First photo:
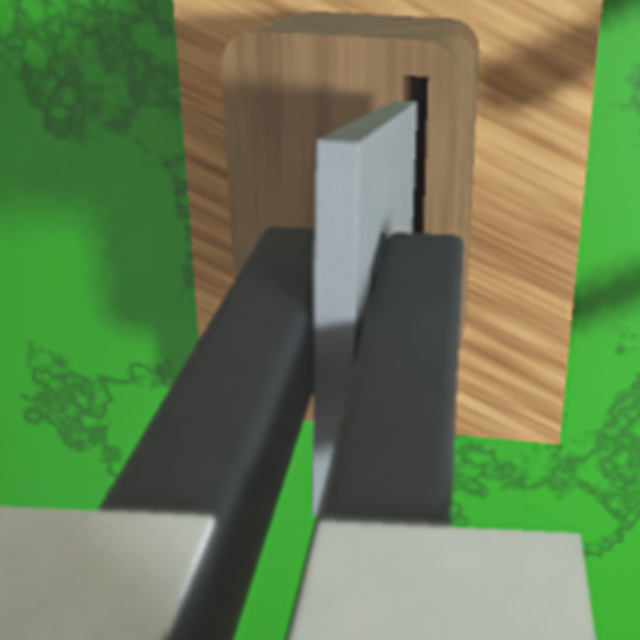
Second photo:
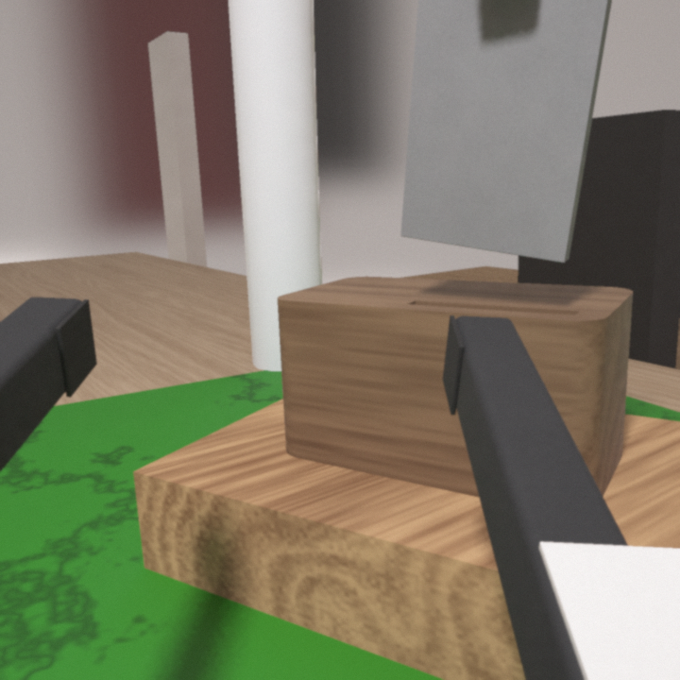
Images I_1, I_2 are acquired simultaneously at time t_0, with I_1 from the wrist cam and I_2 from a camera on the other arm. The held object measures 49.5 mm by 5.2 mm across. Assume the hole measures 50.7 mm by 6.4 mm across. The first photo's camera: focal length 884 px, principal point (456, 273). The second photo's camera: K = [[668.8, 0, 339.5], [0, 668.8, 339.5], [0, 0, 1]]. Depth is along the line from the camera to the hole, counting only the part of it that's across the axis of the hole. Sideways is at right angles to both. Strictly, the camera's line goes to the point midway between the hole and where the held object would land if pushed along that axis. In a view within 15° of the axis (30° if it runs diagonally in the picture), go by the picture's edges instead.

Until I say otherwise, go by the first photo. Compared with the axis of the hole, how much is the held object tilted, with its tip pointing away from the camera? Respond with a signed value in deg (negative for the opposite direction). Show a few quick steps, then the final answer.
Tip at (401, 208)
50 mm back along its center line: (377, 254)
If it were straight, that would be at (356, 288)
The difference has a component of 39.4 px nearer to the camera
At about 5.02 px/mm, that's 39.4 / 5.02 = 7.8 mm
Its tail end leans asin(7.8 / 50) = 9° that way, so its tip points further from the camera
=> 9

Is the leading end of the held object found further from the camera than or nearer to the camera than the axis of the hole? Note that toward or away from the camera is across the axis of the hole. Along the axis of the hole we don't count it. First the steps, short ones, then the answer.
The first photo: tip at (401, 208), hole at (413, 177)
The second photo: tip at (480, 247), hole at (488, 307)
Let g be the gap along the axis, d the offset away from the first photo's camera, and s the offset to the right in the first photo
s ≈ 1.3 mm
In the first photo it looks 7.7 mm out along the axis: 0.3 g + 0.95 d - 0.01 s = 7.7
In the second photo it looks 17.5 mm out along the axis: 0.98 g + 0.13 d - 0.13 s = 17.5
Solving: g = 17.7 mm, d = 2.5 mm
=> Further

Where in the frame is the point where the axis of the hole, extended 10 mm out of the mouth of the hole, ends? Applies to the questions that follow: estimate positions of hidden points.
(407, 187)

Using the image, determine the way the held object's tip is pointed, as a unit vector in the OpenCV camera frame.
[0.02, -0.24, 0.97]

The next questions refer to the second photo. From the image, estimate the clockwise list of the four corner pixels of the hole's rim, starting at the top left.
(406, 304), (415, 300), (580, 311), (575, 315)

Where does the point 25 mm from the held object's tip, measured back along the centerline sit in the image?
(490, 159)

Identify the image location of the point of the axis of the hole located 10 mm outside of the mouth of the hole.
(489, 273)

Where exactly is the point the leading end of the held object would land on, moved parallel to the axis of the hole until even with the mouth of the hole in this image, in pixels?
(479, 306)

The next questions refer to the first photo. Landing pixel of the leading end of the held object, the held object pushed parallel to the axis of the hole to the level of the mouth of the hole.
(413, 187)

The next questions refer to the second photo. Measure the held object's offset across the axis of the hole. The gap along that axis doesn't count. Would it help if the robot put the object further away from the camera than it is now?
No

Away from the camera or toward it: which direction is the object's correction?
Toward the camera.
